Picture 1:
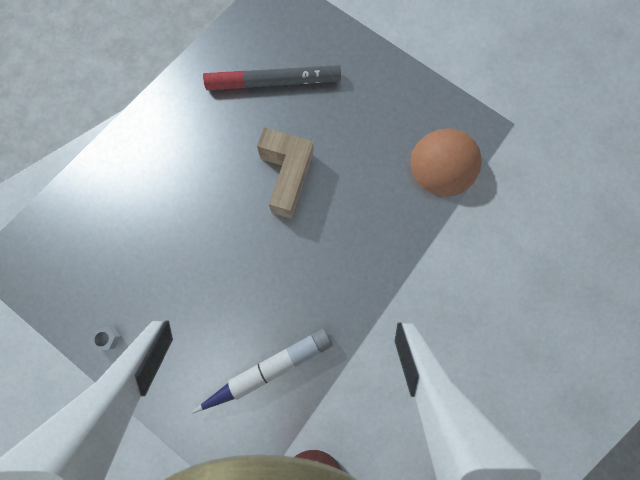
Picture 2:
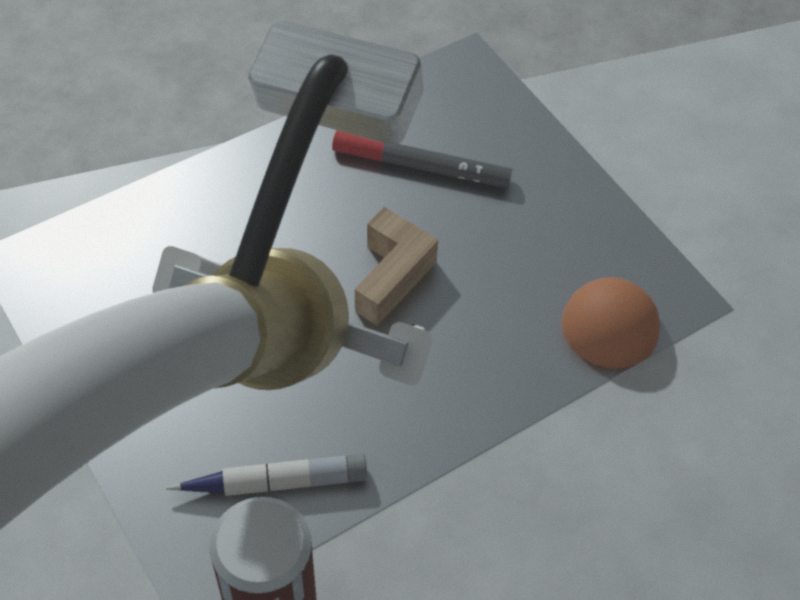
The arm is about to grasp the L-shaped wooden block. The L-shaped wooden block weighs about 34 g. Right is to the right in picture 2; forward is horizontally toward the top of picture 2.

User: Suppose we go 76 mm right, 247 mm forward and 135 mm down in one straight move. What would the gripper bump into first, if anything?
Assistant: Nothing
